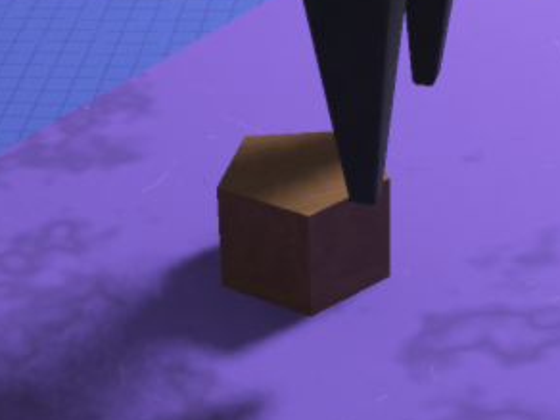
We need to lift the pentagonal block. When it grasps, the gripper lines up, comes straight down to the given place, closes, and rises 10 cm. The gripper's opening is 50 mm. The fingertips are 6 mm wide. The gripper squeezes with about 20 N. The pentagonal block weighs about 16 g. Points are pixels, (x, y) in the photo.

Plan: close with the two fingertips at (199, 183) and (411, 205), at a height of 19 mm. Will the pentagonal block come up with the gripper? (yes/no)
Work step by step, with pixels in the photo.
Way in: clear.
The fingers overlap it by 8 mm from their tips.
Width at the pads: 36 mm
Once gripped, the pads press on it head-on.
Weight: about 16 g
Center of mass: (302, 218), 3 mm horizontally from the middle of where it's gripped
The pads can hold that.
Answer: yes
